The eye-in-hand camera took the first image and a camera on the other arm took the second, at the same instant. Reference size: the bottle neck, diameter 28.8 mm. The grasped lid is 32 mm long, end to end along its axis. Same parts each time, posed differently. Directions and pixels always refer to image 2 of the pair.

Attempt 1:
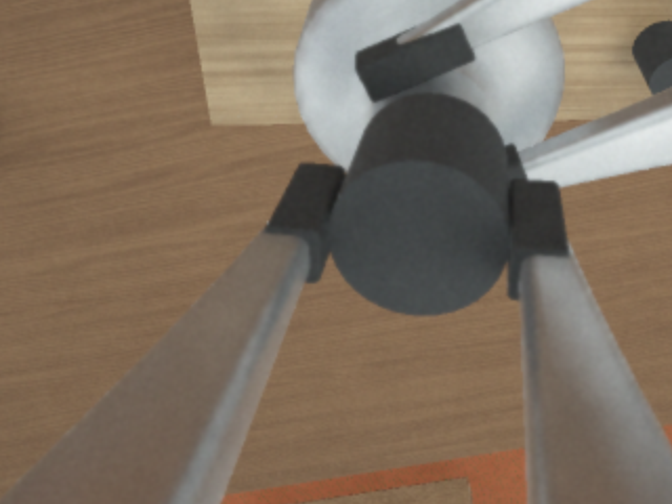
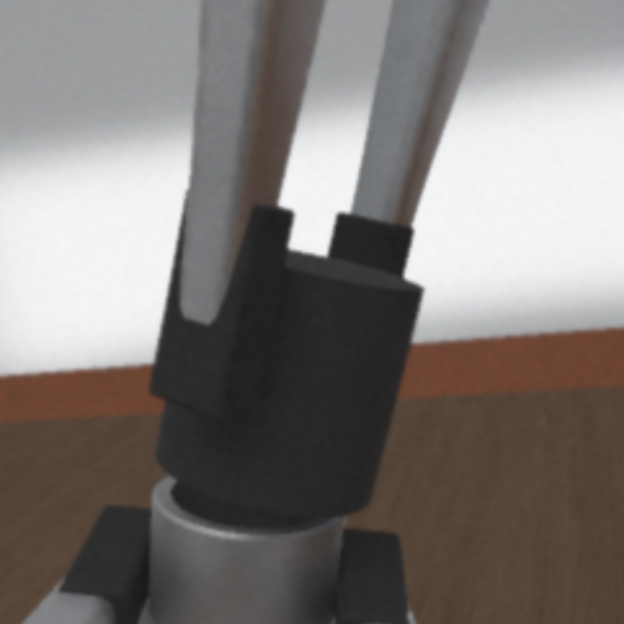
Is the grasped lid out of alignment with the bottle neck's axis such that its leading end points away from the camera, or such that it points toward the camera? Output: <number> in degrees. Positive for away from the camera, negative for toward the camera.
-2.8

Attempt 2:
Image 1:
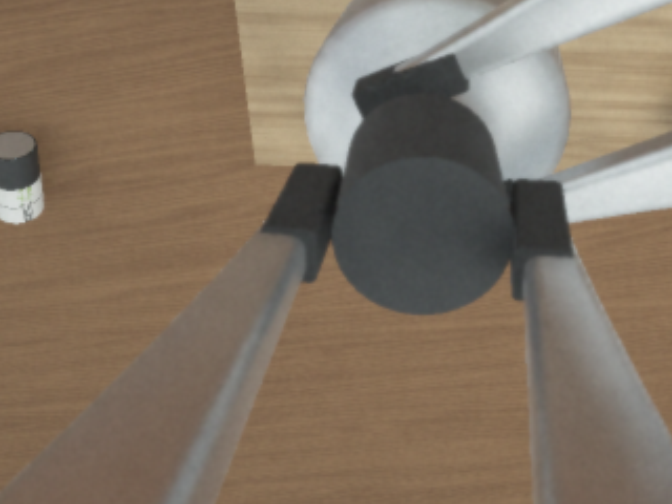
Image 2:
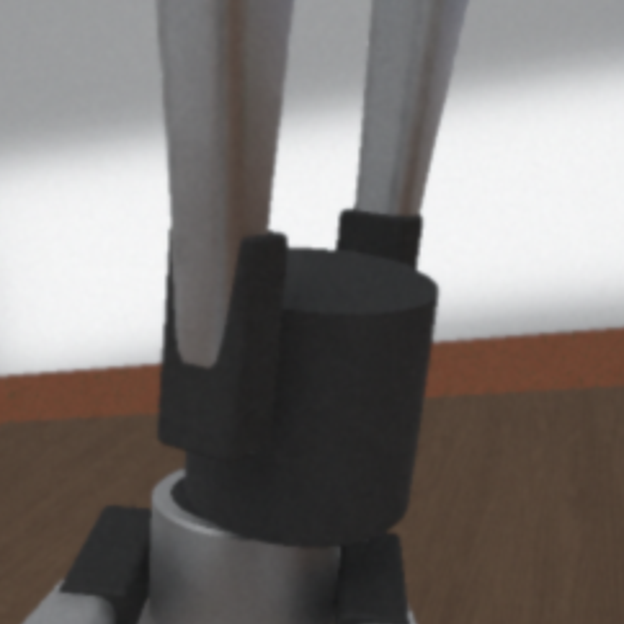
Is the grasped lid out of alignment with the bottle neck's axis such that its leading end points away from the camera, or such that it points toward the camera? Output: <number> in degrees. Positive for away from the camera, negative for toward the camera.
+6.0
